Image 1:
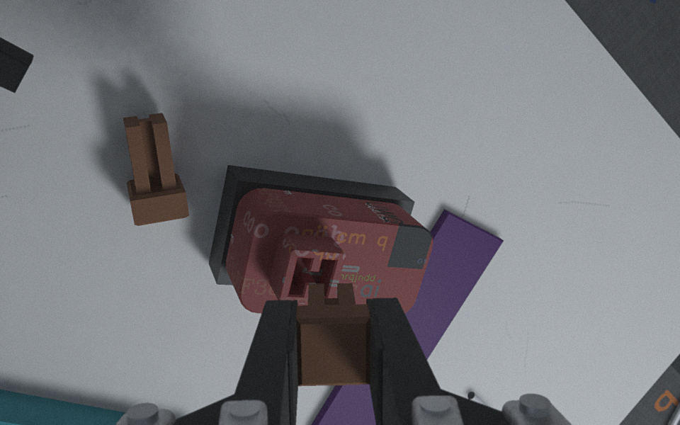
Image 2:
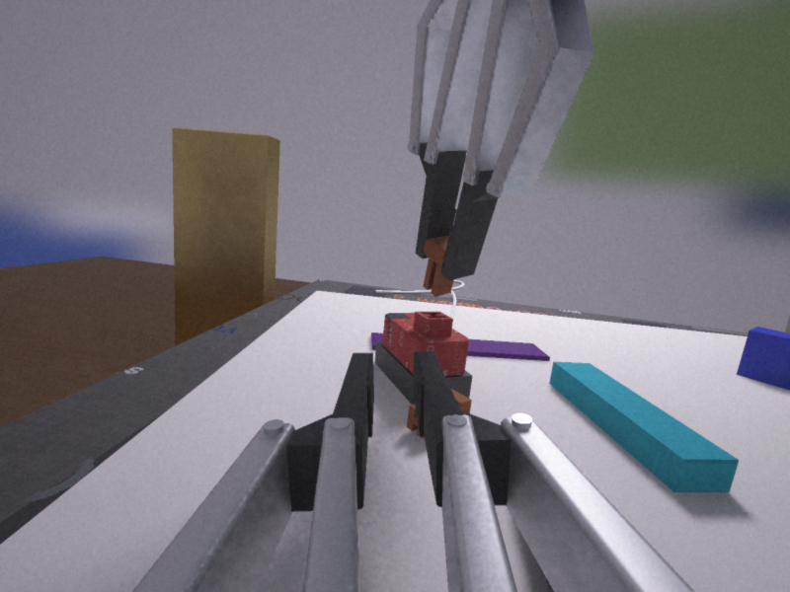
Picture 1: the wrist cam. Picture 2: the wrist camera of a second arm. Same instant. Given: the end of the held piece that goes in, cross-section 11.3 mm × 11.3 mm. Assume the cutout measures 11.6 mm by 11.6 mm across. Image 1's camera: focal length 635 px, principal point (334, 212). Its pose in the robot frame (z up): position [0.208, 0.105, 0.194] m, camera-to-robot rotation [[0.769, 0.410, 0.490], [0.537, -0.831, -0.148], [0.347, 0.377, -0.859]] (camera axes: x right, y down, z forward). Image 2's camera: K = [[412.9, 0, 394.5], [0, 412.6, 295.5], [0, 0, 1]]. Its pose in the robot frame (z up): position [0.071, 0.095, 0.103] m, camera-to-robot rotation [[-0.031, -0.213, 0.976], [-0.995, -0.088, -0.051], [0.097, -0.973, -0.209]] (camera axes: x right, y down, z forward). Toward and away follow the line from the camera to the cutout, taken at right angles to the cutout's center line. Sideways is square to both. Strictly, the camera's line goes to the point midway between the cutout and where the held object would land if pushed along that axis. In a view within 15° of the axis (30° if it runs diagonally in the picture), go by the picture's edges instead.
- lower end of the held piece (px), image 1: (330, 304)
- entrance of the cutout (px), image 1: (312, 278)
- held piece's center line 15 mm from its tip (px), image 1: (332, 327)
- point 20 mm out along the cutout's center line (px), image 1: (337, 314)
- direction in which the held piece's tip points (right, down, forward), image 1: [-0.03, -0.22, 0.97]
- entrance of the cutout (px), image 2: (433, 314)
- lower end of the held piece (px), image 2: (436, 289)
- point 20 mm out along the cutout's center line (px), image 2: (438, 280)
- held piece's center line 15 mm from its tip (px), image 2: (441, 266)
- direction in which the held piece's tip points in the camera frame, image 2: [-0.13, 0.83, 0.55]
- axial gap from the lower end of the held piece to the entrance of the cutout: 0.015 m
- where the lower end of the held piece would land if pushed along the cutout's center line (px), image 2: (433, 314)
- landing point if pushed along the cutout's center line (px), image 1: (312, 277)
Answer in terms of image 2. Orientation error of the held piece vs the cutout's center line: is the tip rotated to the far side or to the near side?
far side
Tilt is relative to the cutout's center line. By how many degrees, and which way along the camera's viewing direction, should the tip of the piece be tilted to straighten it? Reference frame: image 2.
21° toward the camera
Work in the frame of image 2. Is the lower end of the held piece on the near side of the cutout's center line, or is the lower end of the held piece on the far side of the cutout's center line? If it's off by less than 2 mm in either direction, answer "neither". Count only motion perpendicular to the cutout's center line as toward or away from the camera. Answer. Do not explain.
neither
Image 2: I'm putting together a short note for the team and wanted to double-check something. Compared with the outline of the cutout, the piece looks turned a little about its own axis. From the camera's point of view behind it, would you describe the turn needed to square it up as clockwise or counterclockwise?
Clockwise
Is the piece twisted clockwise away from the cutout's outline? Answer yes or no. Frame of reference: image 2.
No
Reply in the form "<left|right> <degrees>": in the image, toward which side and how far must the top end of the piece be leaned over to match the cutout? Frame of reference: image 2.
left 5
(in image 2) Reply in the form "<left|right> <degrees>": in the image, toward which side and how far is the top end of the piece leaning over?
right 5
